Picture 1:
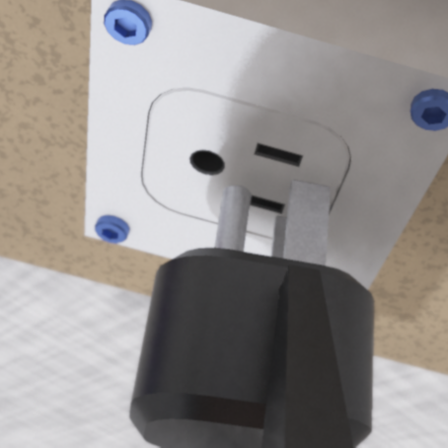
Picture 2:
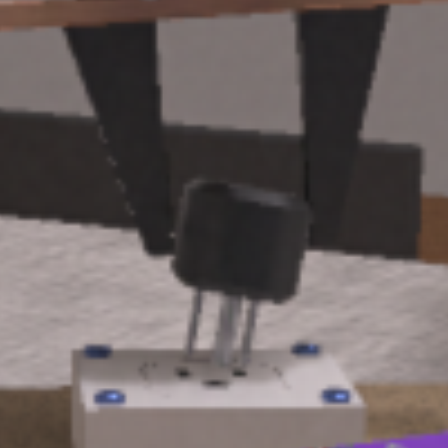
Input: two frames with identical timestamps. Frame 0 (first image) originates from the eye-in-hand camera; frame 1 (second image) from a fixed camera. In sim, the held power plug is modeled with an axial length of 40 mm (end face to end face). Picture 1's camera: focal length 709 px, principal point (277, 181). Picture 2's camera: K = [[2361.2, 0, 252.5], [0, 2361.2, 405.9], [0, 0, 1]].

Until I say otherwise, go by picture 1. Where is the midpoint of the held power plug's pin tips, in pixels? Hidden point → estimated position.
(271, 197)
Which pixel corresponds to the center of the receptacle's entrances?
(240, 172)
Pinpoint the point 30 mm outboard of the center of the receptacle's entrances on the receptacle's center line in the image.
(198, 325)
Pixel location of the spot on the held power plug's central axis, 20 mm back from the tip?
(259, 309)
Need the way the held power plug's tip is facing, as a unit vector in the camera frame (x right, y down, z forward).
[0.09, -0.85, 0.52]
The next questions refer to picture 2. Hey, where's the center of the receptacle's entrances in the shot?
(213, 378)
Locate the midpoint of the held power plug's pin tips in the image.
(217, 362)
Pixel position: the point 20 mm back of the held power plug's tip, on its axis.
(233, 275)
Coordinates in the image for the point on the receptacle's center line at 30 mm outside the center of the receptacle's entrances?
(215, 246)
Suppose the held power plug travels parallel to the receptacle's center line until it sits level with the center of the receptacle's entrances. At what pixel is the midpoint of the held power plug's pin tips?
(217, 372)
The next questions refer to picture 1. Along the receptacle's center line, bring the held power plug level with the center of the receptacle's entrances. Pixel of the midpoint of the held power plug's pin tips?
(273, 187)
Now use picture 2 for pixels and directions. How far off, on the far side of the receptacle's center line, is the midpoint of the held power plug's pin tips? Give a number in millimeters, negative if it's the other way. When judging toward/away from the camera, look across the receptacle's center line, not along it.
6.2
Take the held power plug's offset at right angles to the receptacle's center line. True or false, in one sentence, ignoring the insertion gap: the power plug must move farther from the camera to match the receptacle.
False, it must not move farther from the camera.
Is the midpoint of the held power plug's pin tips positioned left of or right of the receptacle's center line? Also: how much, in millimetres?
0.8 mm right
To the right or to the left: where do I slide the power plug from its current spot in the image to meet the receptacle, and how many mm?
To the left, 0.8 mm
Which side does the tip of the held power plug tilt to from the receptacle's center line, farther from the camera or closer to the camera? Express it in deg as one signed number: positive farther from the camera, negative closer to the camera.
-7.7
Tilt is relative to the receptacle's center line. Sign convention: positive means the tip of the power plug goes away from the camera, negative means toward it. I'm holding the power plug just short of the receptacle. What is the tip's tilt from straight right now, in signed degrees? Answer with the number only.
-7.7
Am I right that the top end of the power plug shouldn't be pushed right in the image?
Yes
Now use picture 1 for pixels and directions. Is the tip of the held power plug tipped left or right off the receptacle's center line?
left
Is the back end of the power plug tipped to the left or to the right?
right
